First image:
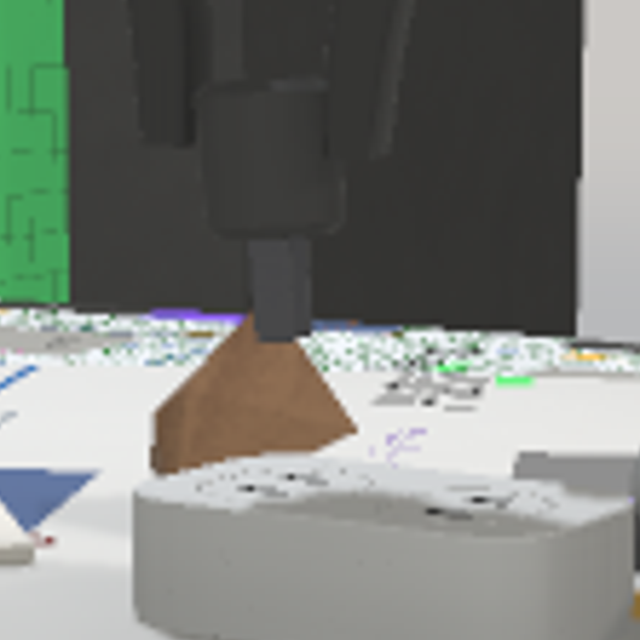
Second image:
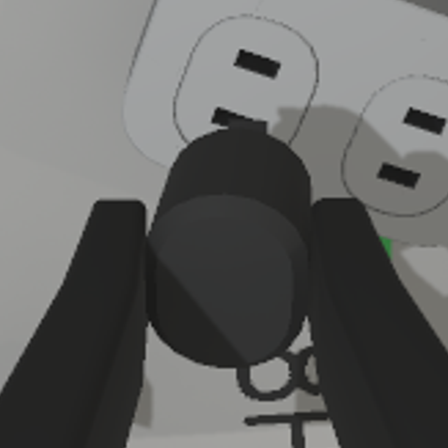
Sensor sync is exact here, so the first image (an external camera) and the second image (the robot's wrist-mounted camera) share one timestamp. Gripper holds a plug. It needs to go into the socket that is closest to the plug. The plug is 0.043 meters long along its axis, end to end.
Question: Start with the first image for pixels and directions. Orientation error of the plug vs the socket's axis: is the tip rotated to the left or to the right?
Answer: Right
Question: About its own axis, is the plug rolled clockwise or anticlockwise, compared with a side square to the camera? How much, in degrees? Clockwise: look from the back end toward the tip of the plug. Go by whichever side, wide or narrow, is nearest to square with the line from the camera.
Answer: Can't tell exactly from this view: probably between 28 deg clockwise and 4 deg anticlockwise. I'd look again from closer, or from another side.
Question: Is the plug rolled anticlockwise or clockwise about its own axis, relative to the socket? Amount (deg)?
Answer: 20 deg anticlockwise
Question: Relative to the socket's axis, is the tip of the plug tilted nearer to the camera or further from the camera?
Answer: Nearer
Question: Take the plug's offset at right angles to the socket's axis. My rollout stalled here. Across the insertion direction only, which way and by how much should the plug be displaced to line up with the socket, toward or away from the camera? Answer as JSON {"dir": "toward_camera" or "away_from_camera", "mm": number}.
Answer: {"dir": "away_from_camera", "mm": 1}
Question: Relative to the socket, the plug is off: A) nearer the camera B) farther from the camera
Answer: A
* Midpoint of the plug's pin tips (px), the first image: [285, 339]
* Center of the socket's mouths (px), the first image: [285, 484]
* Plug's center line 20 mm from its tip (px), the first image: [276, 219]
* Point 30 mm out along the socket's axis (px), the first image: [285, 308]
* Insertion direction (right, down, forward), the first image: [-0.03, 0.98, 0.20]
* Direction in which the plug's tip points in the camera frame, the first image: [0.05, 0.99, 0.16]
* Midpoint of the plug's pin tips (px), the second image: [248, 157]
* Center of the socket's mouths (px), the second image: [245, 93]
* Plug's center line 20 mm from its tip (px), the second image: [238, 213]
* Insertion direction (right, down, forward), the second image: [0.03, -0.29, 0.96]
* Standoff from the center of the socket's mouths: 25 mm
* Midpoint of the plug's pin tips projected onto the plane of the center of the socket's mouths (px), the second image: [247, 98]
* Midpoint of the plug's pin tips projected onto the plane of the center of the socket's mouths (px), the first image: [285, 486]
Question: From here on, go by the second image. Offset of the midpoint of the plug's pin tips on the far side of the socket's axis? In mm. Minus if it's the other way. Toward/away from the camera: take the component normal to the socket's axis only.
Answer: 1
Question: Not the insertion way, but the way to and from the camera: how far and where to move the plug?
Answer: 1 mm closer to the camera
